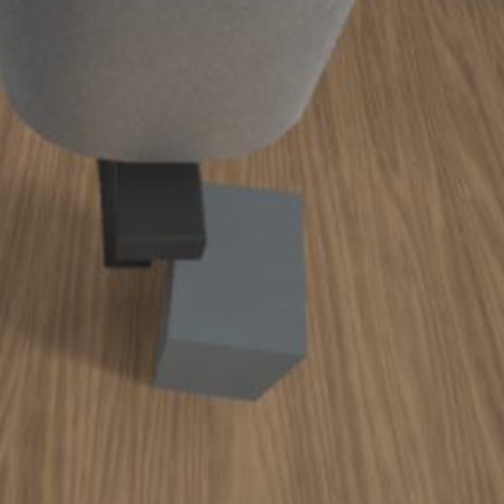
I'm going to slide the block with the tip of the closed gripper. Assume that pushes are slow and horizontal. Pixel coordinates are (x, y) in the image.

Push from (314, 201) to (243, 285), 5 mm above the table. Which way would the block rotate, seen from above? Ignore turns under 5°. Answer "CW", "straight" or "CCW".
straight
